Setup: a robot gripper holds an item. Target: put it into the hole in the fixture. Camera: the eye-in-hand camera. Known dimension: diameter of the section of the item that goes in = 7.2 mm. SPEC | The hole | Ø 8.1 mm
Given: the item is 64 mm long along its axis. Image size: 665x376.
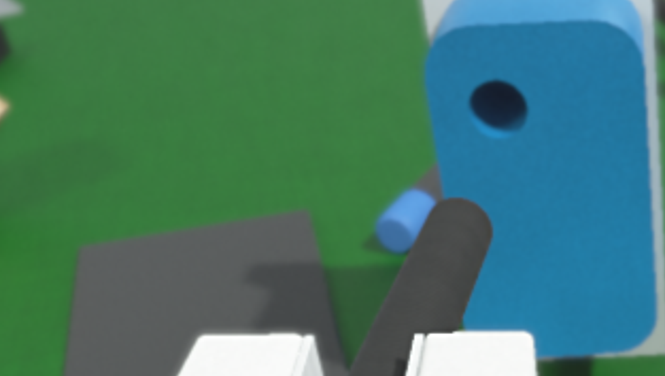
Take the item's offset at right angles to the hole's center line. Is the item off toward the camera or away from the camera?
toward the camera

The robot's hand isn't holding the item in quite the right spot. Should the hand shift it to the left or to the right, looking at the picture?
It should shift it to the right.

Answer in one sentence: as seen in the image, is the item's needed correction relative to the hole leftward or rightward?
Its needed correction is rightward.

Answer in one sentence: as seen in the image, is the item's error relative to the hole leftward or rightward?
Its error is leftward.

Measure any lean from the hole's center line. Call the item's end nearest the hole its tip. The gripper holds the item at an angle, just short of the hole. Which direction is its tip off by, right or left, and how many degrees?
Right, 4.3 degrees
